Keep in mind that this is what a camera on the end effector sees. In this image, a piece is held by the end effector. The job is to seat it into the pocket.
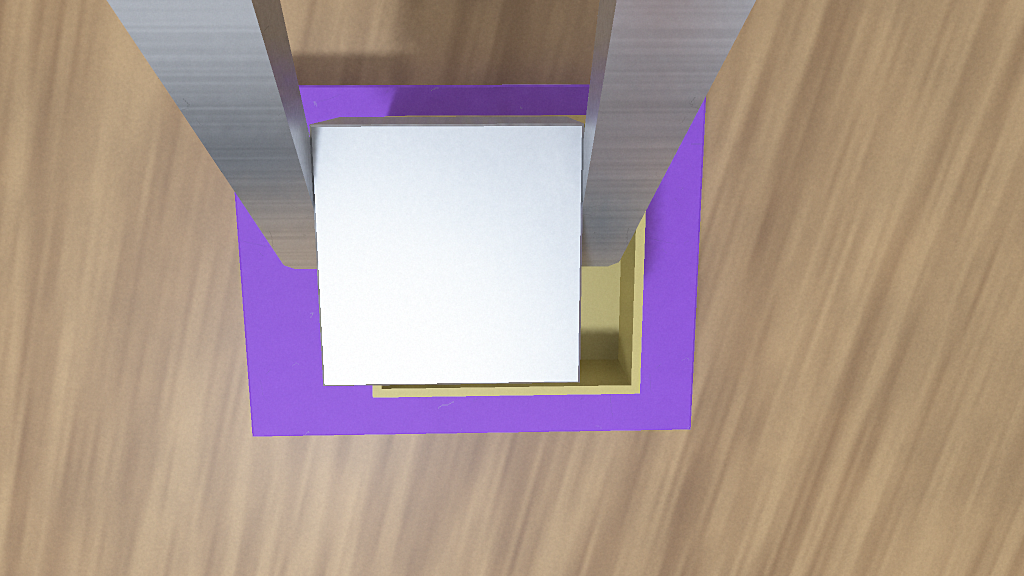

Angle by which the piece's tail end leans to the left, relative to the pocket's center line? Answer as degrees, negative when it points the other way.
0
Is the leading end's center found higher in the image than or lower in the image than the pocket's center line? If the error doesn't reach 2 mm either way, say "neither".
Higher
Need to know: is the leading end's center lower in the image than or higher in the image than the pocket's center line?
Higher
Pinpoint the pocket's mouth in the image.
(506, 264)
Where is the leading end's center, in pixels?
(454, 228)
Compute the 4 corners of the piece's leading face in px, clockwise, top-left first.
(339, 117), (565, 116), (563, 333), (349, 335)
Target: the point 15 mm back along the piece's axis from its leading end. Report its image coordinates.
(452, 245)
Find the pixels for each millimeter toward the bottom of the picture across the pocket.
6.0
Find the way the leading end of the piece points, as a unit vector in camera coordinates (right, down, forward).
[-0.04, -0.23, 0.97]
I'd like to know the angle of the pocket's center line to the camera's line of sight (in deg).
12°
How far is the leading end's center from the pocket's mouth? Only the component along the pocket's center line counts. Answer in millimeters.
Can't tell exactly when looking along the axis: probably 0 to 8 mm. A side view would help.
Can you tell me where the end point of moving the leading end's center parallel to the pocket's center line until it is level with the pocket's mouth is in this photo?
(455, 226)
